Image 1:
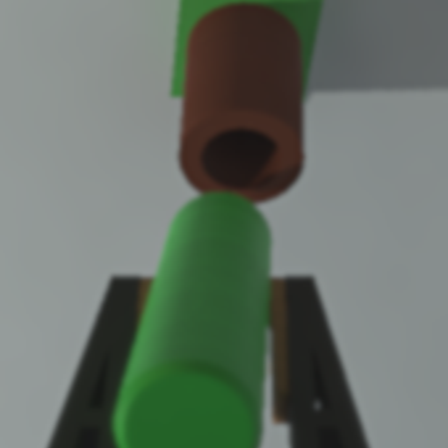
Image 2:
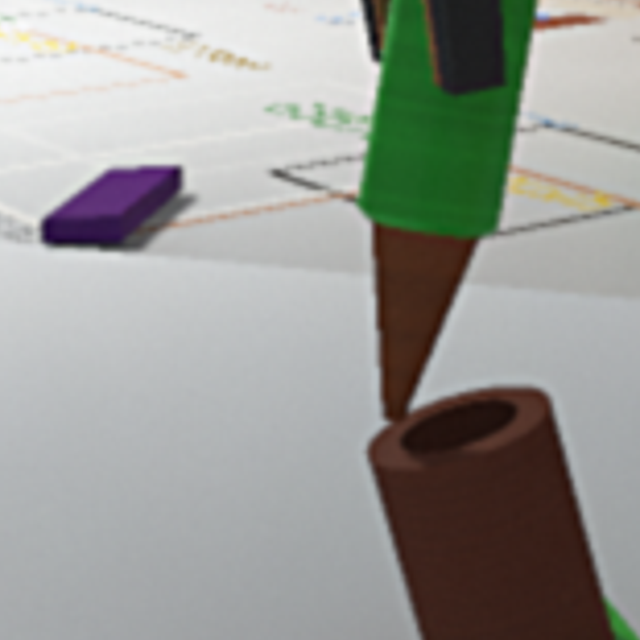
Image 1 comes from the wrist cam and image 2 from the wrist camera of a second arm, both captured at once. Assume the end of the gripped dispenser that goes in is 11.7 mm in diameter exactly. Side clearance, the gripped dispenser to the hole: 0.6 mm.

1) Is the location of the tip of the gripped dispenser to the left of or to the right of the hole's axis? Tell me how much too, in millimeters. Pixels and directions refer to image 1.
Left, 2.1 mm
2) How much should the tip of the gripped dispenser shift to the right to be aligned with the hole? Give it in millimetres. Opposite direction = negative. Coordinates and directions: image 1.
+2.1
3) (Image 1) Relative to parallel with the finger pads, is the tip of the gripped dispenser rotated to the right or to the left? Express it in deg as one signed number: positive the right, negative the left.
+2
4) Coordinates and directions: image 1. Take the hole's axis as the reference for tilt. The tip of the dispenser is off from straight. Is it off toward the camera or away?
away
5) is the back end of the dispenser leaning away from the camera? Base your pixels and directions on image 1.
no
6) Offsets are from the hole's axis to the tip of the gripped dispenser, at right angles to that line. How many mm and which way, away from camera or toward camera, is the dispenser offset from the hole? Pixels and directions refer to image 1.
6.1 mm away from the camera.
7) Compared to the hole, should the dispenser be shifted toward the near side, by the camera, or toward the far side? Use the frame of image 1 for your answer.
Toward the near side, 6.1 mm.
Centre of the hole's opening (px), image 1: (241, 159)
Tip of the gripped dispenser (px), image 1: (227, 198)
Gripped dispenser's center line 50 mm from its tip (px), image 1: (207, 317)
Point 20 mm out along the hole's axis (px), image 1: (239, 250)
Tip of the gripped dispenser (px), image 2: (393, 420)
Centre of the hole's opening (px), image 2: (459, 425)
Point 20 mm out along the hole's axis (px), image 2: (409, 249)
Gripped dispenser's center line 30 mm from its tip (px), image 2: (442, 137)
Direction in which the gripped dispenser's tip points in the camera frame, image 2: [-0.17, 0.99, 0.01]
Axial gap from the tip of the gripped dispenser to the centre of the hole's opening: 2.5 mm
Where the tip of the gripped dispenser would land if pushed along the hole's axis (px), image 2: (399, 441)
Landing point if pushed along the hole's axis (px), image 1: (227, 187)
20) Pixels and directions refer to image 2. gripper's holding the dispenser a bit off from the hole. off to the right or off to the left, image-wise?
to the left
